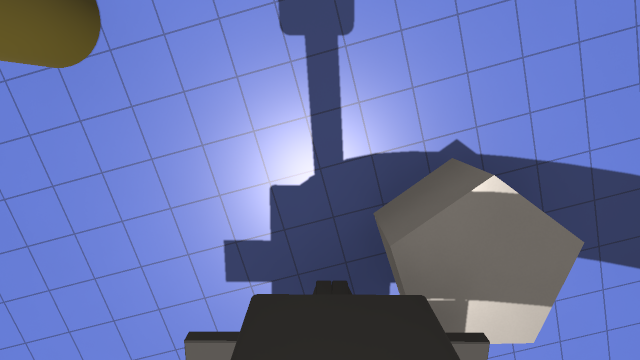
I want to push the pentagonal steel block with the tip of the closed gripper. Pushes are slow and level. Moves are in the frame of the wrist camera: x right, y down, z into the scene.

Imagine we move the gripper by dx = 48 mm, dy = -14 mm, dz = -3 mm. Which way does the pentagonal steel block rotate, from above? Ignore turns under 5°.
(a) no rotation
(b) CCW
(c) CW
b

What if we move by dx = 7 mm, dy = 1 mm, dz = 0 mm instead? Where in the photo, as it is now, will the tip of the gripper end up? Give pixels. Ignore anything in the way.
[346, 297]

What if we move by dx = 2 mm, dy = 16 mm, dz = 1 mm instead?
[336, 325]

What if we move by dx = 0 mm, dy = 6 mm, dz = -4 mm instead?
[331, 309]
